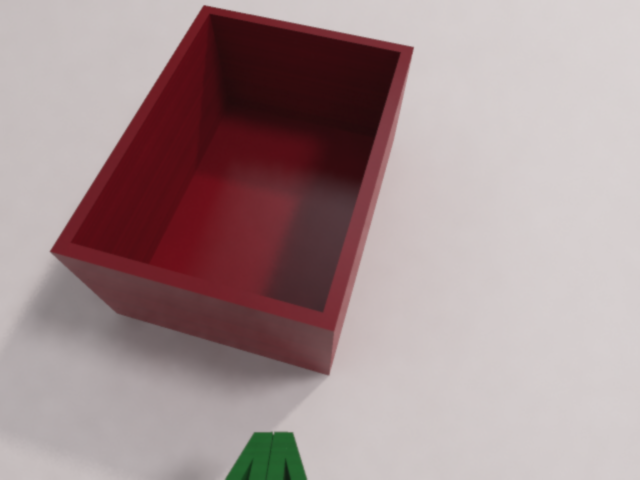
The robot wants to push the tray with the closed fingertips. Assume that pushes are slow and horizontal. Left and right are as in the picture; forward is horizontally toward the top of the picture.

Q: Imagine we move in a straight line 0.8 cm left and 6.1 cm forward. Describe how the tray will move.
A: It slides along with almost no turn.

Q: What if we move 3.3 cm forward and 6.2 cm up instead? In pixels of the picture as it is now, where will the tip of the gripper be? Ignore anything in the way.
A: (252, 172)
